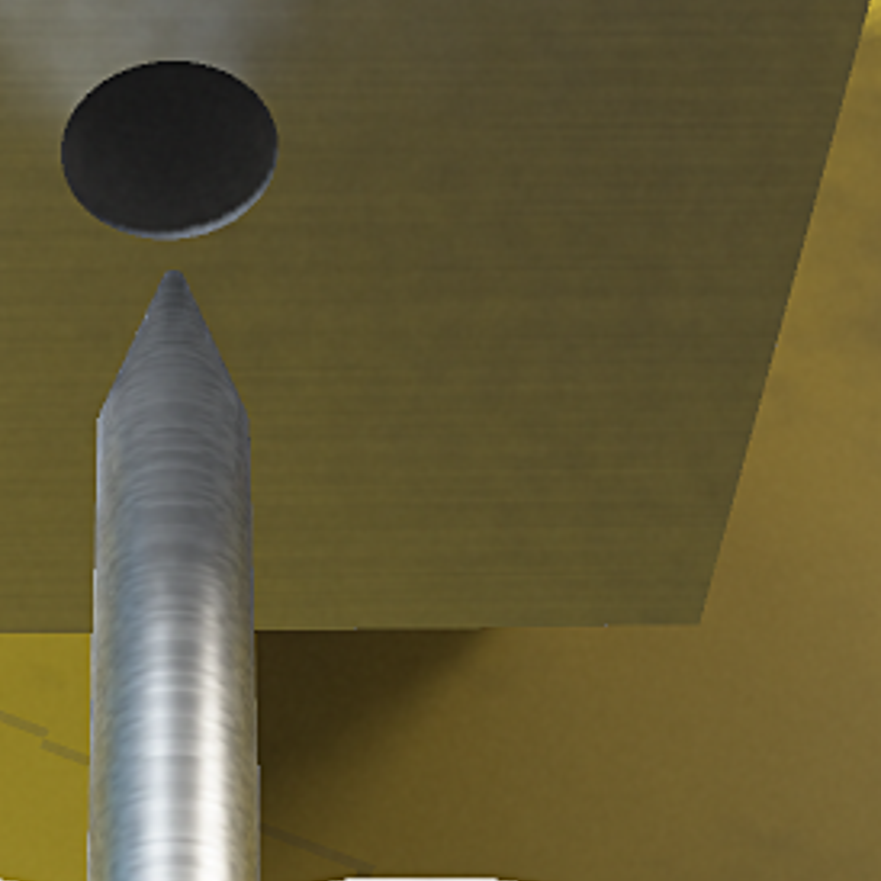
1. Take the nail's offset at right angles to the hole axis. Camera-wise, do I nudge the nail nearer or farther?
nearer
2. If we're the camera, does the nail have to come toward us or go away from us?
toward us
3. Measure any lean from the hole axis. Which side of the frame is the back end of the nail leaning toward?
Left
